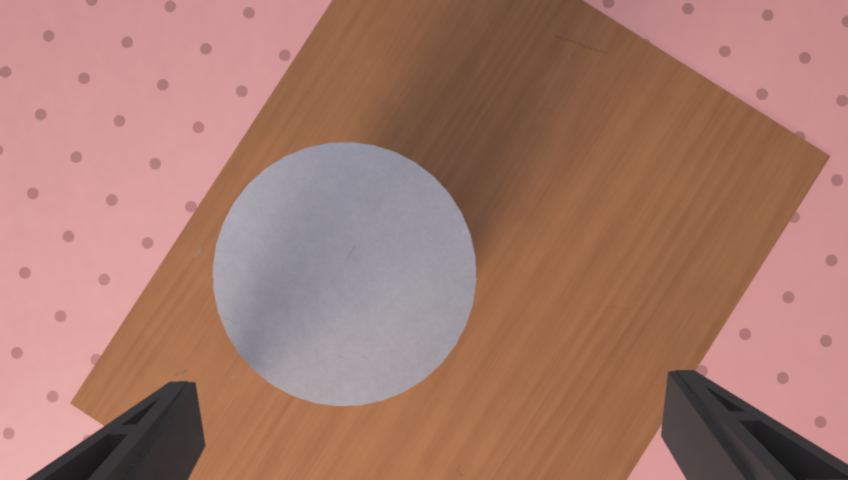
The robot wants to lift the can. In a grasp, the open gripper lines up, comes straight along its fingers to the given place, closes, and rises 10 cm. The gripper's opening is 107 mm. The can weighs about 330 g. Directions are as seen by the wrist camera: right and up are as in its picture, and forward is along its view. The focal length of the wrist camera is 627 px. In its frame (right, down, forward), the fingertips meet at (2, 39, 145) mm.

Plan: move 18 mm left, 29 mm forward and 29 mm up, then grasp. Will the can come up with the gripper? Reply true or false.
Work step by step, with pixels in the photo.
Open fingertips: (172, 279) and (556, 270)
Their height above the table: 104 mm
Way in: clear.
The fingers overlap it by 22 mm from their tips.
Width at the pads: 65 mm
Once gripped, the pads press on it head-on.
Weight: about 330 g
Center of mass: (367, 268)
The pads can hold that.
Answer: true
